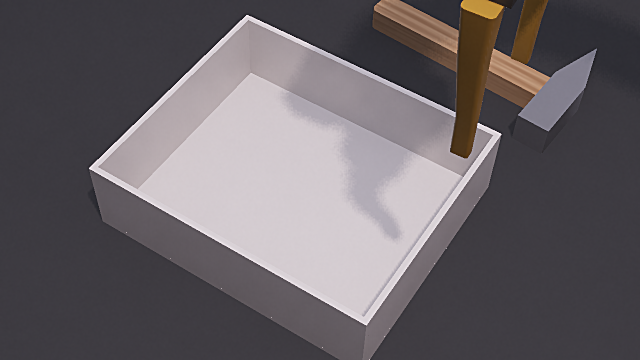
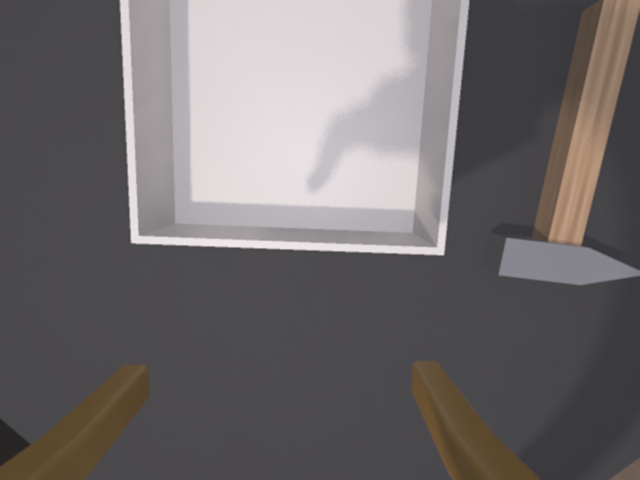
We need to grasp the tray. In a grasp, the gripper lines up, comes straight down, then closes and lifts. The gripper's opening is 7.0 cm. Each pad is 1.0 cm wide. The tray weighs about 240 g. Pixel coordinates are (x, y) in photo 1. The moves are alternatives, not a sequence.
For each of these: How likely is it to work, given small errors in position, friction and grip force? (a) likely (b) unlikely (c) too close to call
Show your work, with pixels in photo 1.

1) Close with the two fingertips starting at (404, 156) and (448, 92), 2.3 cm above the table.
Way in: clear.
The fingers overlap it by 3.4 cm from their tips.
Width at the pads: 0.4 cm
Once gripped, the pads press on it head-on.
Weight: about 240 g
Center of mass: (299, 187), 9.5 cm horizontally from the middle of where it's gripped
The pads can hold that.
Answer: a

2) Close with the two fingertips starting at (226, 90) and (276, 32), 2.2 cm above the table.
Way in: clear.
The fingers overlap it by 3.5 cm from their tips.
Width at the pads: 0.3 cm
Once gripped, the pads press on it head-on.
Weight: about 240 g
Center of mass: (299, 187), 12.6 cm horizontally from the middle of where it's gripped
The pads can hold that.
Answer: a
